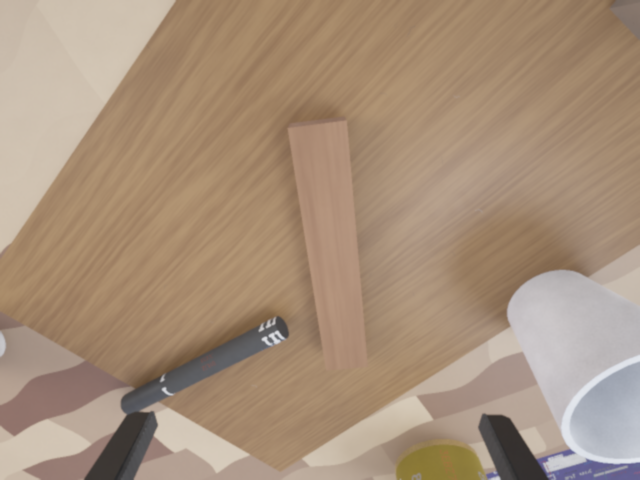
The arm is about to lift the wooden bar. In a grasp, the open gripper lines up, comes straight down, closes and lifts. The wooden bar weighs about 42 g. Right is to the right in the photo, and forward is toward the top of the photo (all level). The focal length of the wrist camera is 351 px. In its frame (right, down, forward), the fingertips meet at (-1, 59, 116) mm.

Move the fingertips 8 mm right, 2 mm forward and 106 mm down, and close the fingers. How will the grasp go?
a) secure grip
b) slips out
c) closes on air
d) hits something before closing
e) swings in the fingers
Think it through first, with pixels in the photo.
Open fingertips: (243, 257) and (422, 258)
Their height above the table: 7 mm
Way in: clear.
The fingers overlap it by 8 mm from their tips.
Width at the pads: 29 mm
Once gripped, the pads press on it about 5° from head-on.
Weight: about 42 g
Center of mass: (334, 261), 2 mm horizontally from the middle of where it's gripped
The pads can hold that.
Answer: a

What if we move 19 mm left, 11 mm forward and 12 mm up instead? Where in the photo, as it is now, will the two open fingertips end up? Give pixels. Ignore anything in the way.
(64, 429) and (439, 432)

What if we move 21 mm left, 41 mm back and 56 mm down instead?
(178, 373) and (380, 375)

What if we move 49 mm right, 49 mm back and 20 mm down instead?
(309, 452) and (550, 454)
